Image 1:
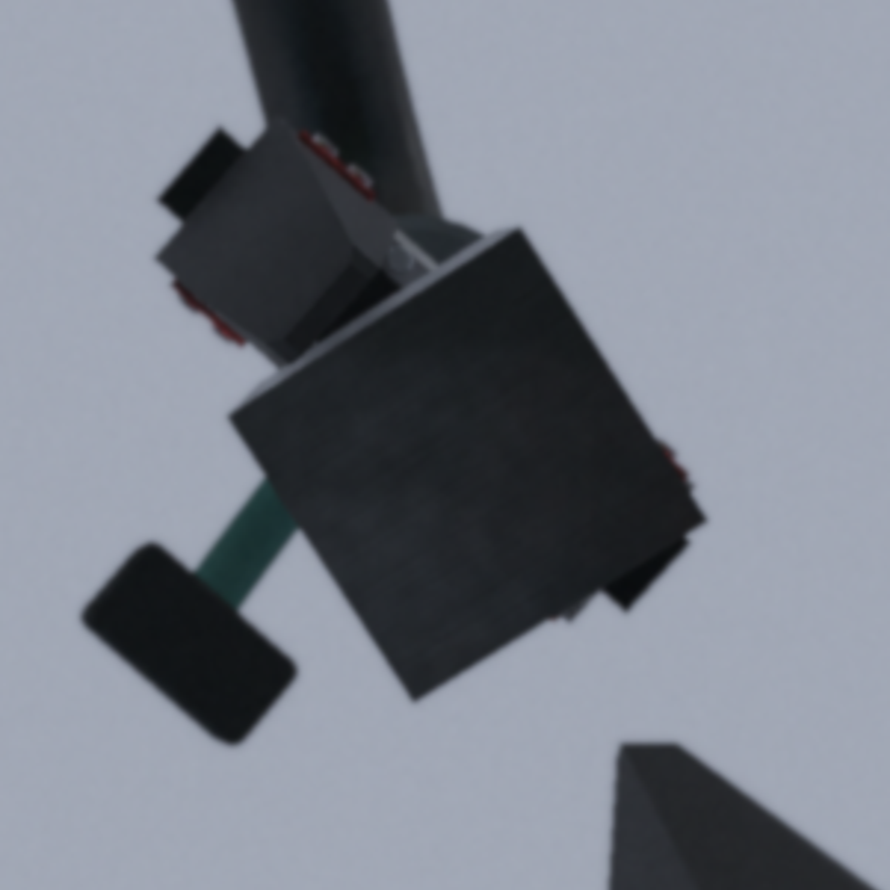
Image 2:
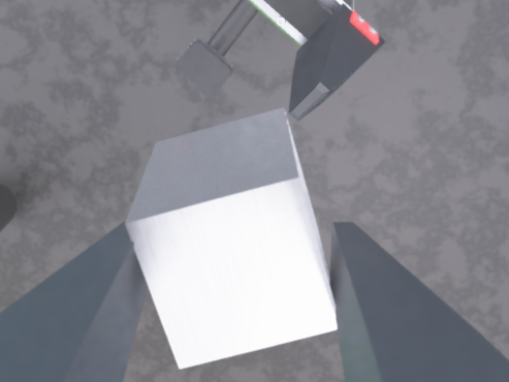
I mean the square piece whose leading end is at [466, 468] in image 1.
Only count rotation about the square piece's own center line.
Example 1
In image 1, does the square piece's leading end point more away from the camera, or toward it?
toward

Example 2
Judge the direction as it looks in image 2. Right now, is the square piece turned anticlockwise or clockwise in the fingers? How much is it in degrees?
anticlockwise, 16 degrees
